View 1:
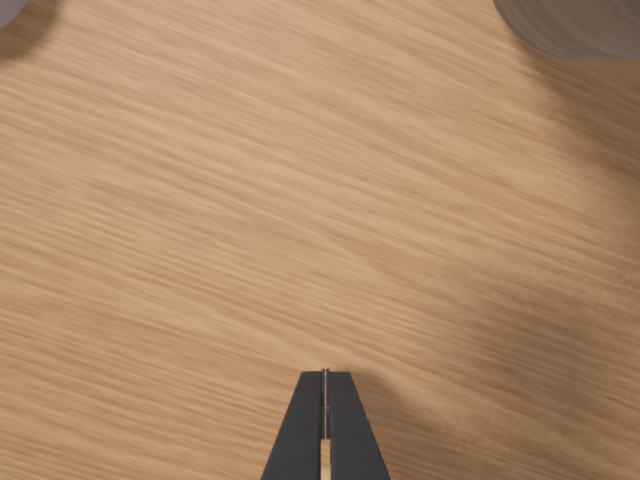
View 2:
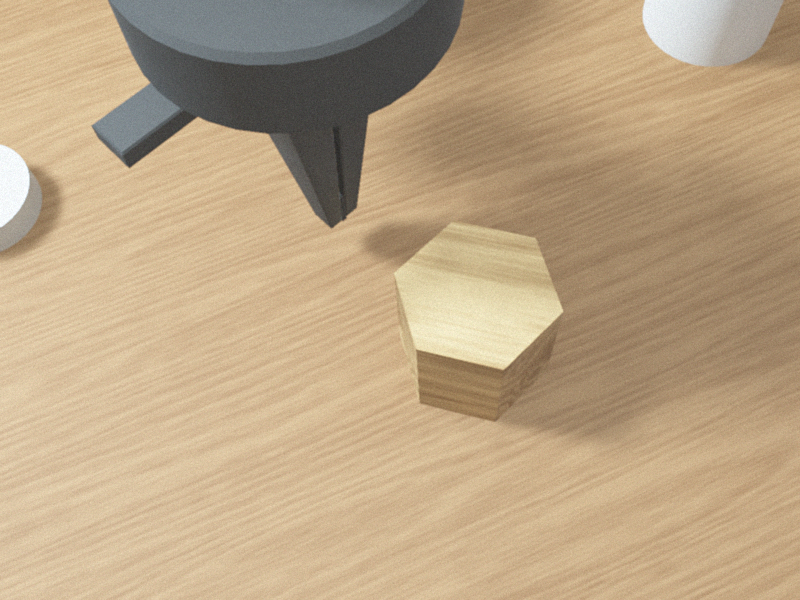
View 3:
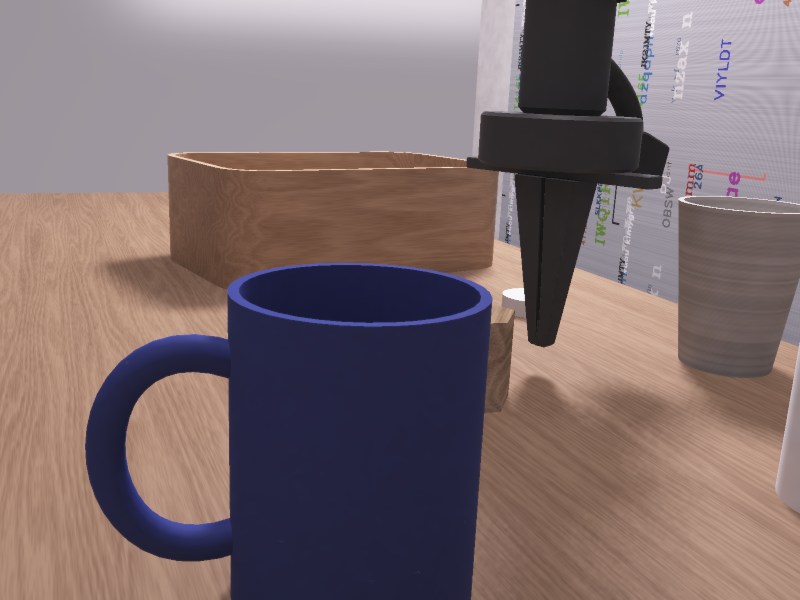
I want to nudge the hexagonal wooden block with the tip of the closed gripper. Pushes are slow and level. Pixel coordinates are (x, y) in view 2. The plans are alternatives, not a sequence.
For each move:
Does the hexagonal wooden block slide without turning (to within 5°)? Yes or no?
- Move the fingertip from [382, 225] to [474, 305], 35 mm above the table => Yes
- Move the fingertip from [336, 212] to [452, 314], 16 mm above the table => Yes
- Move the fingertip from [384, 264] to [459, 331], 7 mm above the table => Yes
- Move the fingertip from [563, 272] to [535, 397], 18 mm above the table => No
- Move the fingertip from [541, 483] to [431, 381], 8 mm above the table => No
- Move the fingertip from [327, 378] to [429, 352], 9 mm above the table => Yes
